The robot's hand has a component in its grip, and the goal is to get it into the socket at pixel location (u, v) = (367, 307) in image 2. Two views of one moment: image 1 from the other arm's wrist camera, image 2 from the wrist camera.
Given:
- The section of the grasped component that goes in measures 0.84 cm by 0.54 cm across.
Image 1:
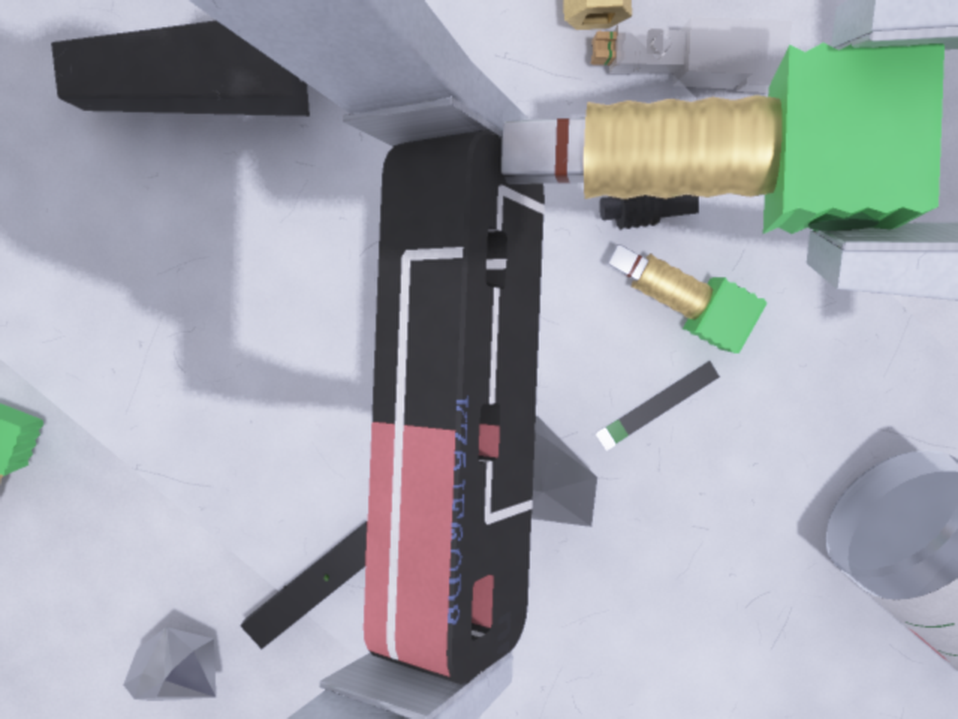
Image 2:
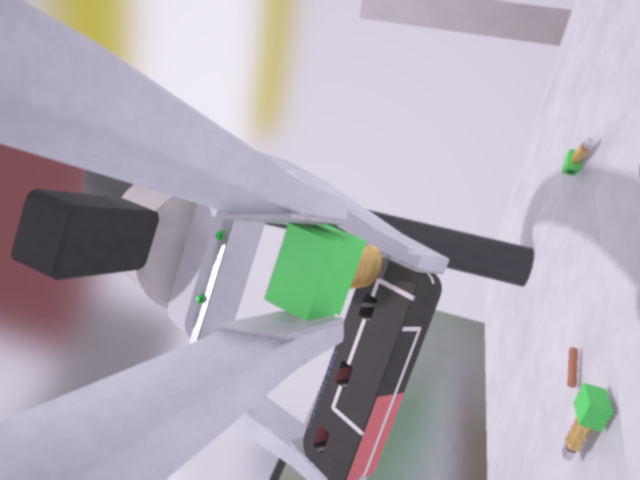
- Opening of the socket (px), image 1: x=496, y=258
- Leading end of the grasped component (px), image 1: x=505, y=153
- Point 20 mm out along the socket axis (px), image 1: x=622, y=252
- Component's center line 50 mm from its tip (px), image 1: x=867, y=143
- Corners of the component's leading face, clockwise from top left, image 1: x=503, y=121, x=509, y=132, x=507, y=183, x=501, y=174
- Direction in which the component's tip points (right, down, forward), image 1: [-0.98, -0.04, 0.22]
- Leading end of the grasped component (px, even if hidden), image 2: x=379, y=265
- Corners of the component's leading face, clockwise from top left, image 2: x=377, y=251, x=390, y=257, x=382, y=278, x=369, y=272
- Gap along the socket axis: 1.0 mm
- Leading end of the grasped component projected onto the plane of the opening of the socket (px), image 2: x=381, y=265
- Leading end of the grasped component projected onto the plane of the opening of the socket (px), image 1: x=499, y=153

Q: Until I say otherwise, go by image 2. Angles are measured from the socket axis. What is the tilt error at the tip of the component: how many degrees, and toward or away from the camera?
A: 18.0° away from the camera

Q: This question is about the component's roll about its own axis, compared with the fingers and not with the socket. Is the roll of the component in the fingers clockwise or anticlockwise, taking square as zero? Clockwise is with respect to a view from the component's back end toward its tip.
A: Clockwise

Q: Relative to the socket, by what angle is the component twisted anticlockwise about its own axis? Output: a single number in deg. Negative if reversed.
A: -0.1

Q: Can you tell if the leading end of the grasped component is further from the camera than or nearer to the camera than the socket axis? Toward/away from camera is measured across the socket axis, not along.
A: Nearer

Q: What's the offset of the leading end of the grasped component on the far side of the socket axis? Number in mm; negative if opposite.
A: -4.7

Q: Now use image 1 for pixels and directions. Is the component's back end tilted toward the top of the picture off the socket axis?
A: No
